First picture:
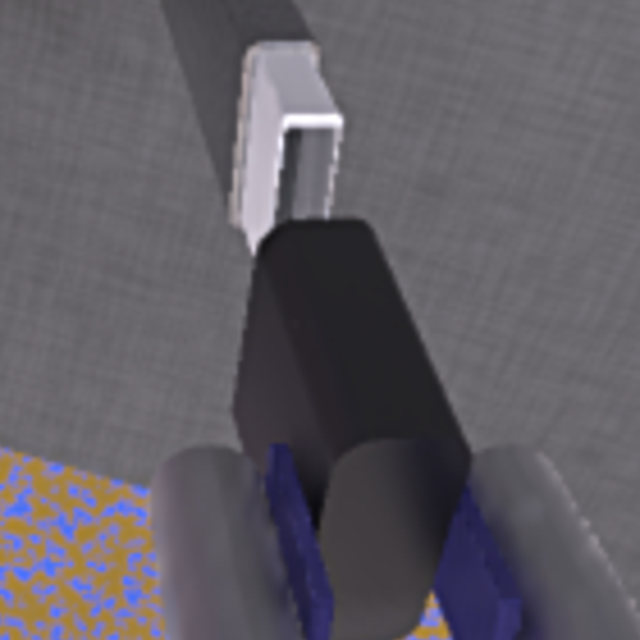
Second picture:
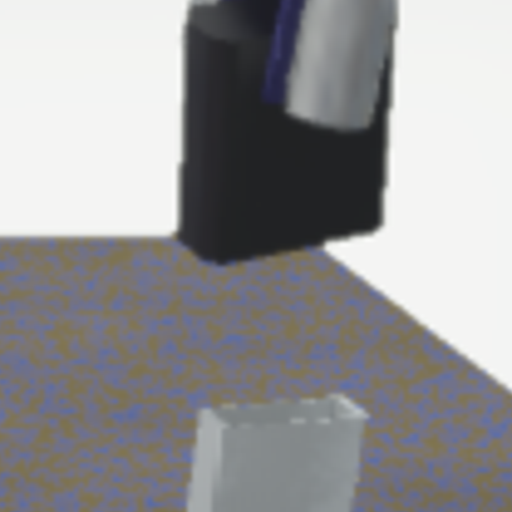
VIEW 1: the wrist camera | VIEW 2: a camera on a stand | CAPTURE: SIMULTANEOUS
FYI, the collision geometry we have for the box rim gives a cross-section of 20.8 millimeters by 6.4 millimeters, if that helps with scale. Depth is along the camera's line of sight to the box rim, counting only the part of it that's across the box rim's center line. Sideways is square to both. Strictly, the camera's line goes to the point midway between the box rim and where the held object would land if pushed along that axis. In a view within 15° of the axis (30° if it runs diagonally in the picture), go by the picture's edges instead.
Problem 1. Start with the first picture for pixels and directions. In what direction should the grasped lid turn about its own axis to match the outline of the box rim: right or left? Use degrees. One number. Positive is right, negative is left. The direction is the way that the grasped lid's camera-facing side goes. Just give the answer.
0
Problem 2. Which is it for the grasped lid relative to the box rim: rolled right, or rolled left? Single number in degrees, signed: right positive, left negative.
0
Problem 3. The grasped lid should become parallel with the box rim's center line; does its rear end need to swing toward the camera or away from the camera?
Toward
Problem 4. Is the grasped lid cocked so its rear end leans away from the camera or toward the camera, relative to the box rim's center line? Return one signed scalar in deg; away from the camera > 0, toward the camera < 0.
8
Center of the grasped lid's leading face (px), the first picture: (299, 328)
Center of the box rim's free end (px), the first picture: (301, 205)
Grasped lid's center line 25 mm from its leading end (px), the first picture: (365, 511)
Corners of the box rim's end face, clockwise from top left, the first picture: (282, 114), (343, 113), (318, 289), (262, 291)
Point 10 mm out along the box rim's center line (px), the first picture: (319, 250)
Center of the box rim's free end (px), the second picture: (283, 412)
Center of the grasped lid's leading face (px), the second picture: (280, 231)
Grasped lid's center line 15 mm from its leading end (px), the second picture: (286, 120)
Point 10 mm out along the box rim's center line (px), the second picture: (294, 338)
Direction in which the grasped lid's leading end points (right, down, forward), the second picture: [-0.06, 0.91, 0.42]
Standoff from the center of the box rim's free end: 22 mm
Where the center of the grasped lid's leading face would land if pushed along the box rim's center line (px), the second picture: (256, 400)
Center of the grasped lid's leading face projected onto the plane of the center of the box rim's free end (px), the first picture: (261, 219)
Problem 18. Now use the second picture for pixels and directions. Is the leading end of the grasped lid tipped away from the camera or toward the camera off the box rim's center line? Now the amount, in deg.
Away, 7°
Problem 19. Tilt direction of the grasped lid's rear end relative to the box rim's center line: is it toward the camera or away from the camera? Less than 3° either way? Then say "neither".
Toward
